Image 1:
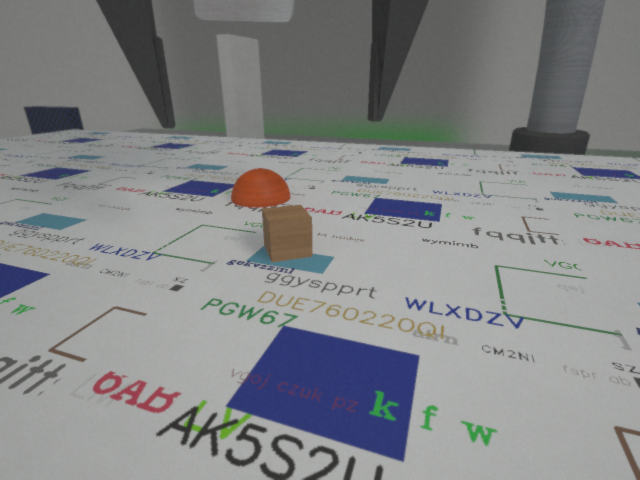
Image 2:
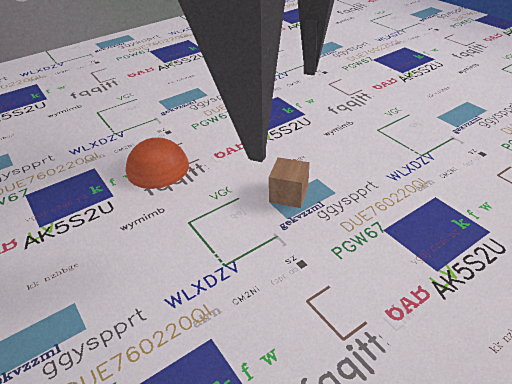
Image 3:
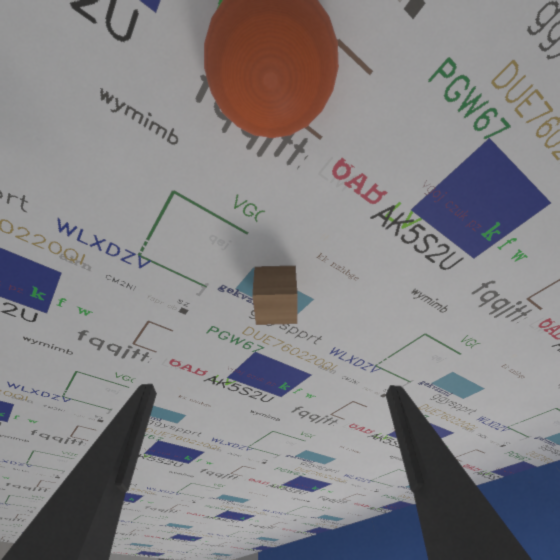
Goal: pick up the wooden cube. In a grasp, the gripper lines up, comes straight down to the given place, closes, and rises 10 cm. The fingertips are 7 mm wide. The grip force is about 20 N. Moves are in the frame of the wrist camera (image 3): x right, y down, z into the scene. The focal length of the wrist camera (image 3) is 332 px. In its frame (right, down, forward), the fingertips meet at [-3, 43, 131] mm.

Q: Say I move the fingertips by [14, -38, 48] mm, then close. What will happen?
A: It's held firmly, and lifts cleanly.

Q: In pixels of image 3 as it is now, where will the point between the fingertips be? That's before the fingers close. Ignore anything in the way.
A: [299, 289]

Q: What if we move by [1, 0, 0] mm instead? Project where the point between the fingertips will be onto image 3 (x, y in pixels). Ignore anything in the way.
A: [275, 388]

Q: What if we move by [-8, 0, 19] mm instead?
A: [255, 374]

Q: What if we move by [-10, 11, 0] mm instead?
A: [245, 415]

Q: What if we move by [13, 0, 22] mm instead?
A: [301, 373]

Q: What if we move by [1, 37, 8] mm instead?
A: [273, 471]

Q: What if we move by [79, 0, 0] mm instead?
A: [472, 388]

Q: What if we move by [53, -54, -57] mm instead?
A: [507, 228]
